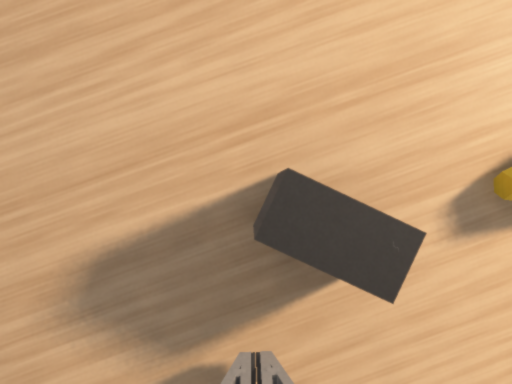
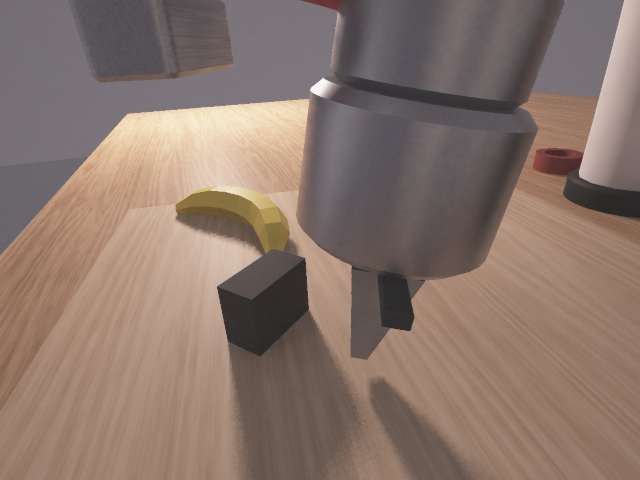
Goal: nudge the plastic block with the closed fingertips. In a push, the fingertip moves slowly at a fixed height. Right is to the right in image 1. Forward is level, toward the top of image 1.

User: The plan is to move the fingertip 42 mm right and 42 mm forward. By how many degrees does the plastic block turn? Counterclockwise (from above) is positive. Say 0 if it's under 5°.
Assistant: 31
